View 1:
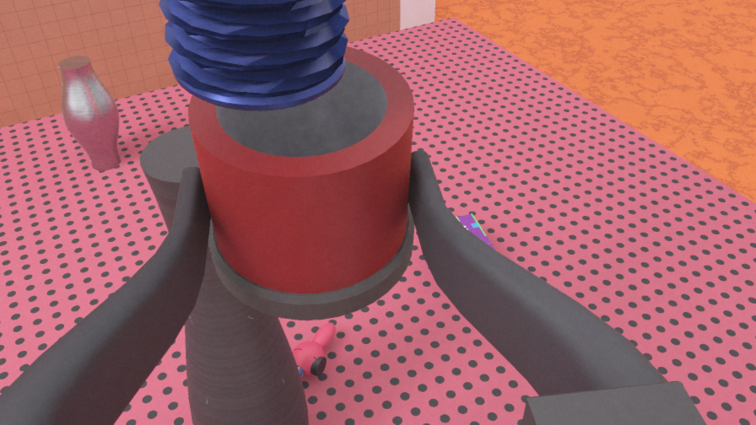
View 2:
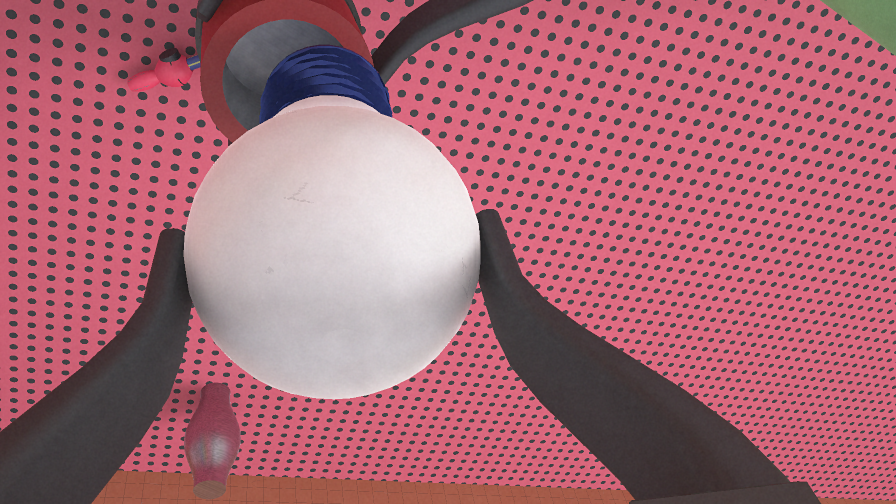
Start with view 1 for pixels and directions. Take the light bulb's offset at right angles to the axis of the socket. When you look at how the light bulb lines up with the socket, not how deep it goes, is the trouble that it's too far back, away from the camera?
No
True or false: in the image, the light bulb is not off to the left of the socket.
False
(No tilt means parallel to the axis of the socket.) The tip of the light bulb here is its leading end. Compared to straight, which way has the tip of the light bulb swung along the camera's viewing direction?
Toward the camera
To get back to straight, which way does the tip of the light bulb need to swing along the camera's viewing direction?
Away from the camera
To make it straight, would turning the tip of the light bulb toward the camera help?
No
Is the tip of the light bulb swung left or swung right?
It's swung left.
